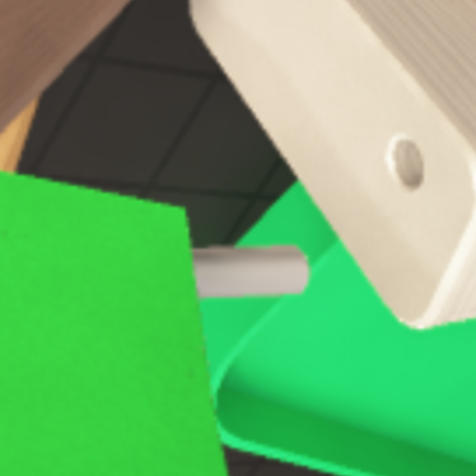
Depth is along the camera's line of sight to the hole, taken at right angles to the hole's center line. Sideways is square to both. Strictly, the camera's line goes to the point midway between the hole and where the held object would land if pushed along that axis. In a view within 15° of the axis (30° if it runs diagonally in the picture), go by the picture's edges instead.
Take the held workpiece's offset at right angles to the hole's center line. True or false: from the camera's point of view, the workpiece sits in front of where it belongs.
False
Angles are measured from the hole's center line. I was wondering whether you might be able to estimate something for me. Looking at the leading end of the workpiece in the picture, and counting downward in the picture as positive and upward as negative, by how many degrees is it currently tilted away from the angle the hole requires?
+6°
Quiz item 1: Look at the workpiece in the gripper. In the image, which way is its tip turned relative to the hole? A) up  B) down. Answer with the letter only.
B
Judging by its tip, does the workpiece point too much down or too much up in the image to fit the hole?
down
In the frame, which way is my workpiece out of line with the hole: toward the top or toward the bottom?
bottom
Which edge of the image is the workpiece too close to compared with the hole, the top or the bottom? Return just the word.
bottom
